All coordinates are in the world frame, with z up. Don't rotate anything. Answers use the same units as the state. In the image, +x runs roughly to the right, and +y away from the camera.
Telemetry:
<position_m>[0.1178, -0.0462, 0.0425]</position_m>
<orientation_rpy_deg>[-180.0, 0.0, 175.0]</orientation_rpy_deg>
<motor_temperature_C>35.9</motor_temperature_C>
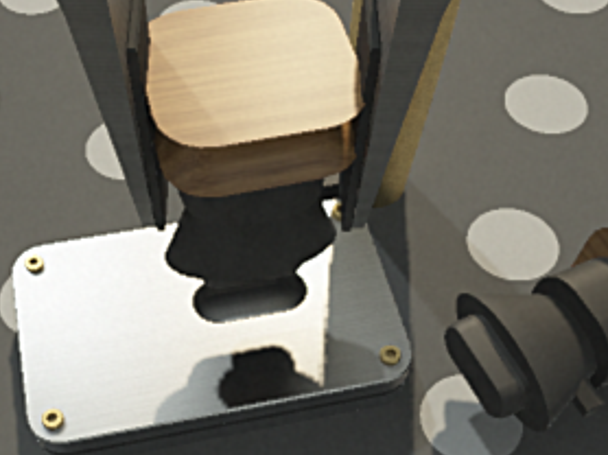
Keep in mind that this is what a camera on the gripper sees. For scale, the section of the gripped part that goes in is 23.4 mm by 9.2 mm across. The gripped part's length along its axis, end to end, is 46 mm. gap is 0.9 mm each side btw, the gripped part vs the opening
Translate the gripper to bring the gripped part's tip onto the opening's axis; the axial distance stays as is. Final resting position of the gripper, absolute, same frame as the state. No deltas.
[0.1177, -0.0443, 0.0425]

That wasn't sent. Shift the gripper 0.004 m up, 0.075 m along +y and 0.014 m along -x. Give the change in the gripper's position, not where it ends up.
[-0.0140, 0.0750, 0.0040]
